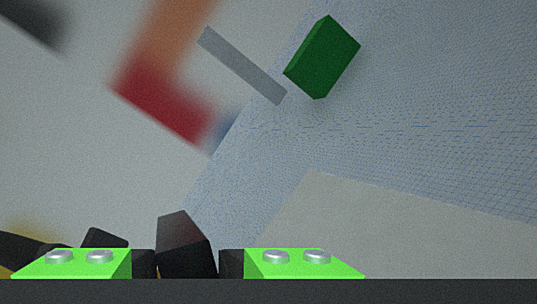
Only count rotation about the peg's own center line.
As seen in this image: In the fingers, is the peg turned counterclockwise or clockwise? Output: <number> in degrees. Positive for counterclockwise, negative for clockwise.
15
